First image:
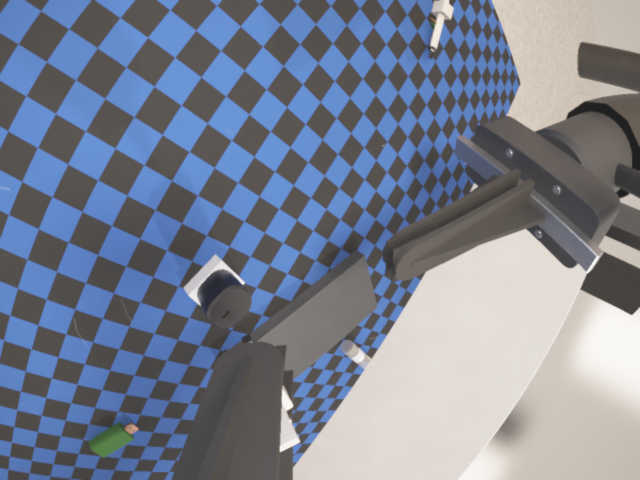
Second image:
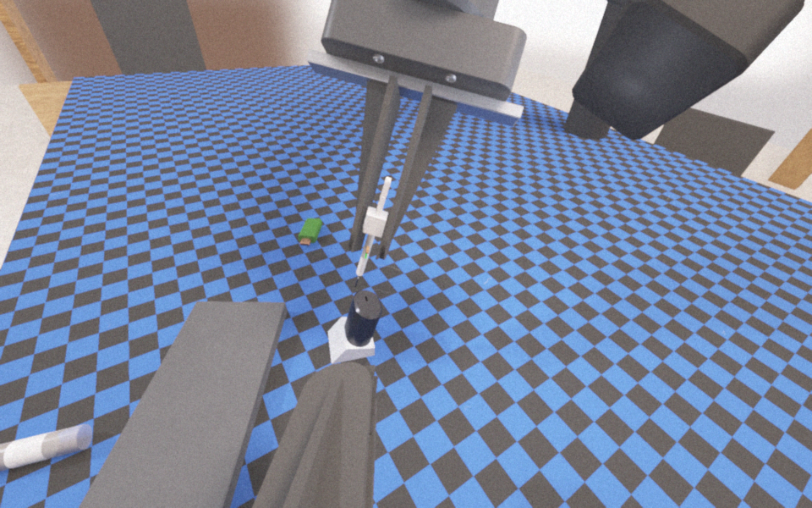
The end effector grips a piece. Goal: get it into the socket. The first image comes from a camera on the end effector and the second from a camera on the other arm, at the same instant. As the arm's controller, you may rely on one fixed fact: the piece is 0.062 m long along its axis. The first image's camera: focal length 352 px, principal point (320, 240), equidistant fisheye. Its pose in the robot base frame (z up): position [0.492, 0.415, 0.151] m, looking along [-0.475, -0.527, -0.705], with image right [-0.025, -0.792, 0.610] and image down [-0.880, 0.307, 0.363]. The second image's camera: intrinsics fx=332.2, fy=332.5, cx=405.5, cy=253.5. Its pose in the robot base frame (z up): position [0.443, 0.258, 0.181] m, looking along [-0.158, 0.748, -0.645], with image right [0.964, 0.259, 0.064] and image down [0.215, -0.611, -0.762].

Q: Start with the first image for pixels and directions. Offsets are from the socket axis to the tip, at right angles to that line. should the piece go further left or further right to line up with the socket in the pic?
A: further left
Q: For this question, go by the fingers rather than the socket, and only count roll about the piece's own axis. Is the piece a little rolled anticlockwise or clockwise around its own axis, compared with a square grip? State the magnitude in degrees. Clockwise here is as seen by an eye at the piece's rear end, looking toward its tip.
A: Unclear from this view: somewhere between 3° clockwise and 26° anticlockwise. A closer look or another angle would help.
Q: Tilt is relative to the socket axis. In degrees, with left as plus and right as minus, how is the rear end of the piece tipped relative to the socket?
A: +8°
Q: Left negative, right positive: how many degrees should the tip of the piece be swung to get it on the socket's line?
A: -8°
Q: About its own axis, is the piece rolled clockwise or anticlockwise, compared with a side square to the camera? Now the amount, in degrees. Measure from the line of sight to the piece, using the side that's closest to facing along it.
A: Can't tell exactly from this view: somewhere between 11° clockwise and 18° anticlockwise. I'd look again from closer, or from another side.
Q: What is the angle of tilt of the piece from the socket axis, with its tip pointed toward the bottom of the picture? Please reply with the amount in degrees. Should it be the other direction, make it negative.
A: -3
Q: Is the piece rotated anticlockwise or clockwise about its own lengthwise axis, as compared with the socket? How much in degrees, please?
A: Can't tell exactly from this view: somewhere between 32° clockwise and 3° clockwise. A closer look or another angle would help.
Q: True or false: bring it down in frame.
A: False
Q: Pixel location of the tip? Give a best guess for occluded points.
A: (245, 336)
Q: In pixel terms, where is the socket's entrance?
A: (226, 315)
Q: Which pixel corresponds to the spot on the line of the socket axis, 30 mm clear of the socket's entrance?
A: (247, 346)
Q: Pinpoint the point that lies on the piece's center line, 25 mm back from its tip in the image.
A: (257, 370)
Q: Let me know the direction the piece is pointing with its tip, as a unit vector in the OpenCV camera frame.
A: [-0.36, -0.26, 0.90]
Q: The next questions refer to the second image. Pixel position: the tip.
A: (355, 285)
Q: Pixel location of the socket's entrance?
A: (366, 298)
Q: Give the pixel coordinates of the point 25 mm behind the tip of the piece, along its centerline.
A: (367, 246)
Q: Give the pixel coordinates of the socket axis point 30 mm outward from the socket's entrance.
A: (380, 258)
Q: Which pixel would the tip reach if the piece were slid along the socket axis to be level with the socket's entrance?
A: (351, 297)
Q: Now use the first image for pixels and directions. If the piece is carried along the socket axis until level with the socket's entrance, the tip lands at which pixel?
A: (238, 326)
